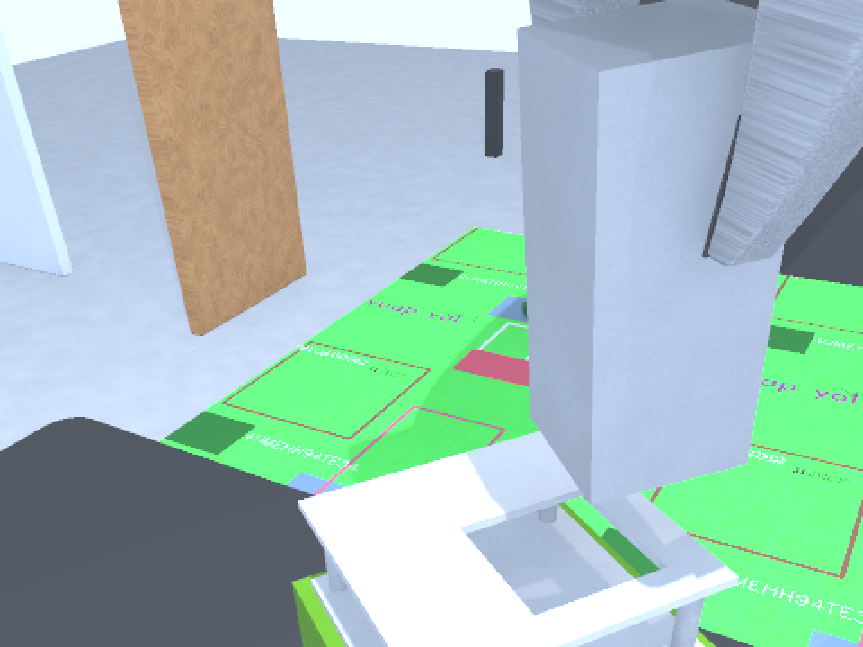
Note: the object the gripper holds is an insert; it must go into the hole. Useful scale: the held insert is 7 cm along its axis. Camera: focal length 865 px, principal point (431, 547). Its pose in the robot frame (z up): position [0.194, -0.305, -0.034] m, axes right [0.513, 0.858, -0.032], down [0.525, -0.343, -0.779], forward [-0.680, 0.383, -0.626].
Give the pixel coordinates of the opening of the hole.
(560, 546)

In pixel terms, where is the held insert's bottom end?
(632, 439)

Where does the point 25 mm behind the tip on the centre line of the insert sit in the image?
(639, 321)

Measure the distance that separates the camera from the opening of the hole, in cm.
18.2 cm

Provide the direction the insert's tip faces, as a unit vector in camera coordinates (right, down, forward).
[0.11, 0.74, 0.66]

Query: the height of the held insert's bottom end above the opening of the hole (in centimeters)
2.41

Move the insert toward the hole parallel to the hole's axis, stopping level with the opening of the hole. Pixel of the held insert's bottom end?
(619, 538)

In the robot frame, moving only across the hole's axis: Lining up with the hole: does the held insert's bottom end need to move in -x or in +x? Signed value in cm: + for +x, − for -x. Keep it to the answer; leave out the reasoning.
-0.45

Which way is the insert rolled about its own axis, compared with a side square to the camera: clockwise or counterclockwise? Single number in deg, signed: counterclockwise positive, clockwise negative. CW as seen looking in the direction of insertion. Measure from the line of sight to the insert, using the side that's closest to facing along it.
27

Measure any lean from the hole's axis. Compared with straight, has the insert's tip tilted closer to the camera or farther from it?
Farther from the camera.

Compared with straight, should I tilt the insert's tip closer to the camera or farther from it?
Closer to the camera.

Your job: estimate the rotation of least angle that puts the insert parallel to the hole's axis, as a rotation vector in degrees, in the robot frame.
[-5, 0, 0]

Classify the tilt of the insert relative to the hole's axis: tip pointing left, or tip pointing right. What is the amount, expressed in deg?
4 degrees right

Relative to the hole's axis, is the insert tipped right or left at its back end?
Left

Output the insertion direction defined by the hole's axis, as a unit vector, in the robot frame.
[0.00, 0.00, -1.00]

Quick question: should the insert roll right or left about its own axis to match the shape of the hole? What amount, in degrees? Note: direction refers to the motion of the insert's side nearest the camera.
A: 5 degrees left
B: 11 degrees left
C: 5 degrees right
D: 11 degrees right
D

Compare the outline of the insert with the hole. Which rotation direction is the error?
Clockwise

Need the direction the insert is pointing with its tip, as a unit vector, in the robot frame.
[-0.01, 0.09, -1.00]

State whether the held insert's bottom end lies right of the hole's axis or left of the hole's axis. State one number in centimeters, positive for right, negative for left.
1.20

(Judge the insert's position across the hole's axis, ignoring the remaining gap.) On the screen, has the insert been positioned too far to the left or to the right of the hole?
It has been positioned too far to the right.

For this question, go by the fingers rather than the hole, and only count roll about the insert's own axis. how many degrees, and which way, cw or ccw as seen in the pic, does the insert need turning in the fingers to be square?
13° ccw

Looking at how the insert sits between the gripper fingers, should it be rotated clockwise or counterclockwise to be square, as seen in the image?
Counterclockwise

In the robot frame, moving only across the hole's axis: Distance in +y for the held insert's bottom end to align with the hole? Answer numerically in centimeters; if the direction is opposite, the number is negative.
-1.21

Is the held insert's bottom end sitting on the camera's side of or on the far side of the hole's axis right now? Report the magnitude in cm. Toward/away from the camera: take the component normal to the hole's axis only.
0.49 cm to the far side

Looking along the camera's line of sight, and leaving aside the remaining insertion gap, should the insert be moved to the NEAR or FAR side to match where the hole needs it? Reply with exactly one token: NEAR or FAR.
NEAR
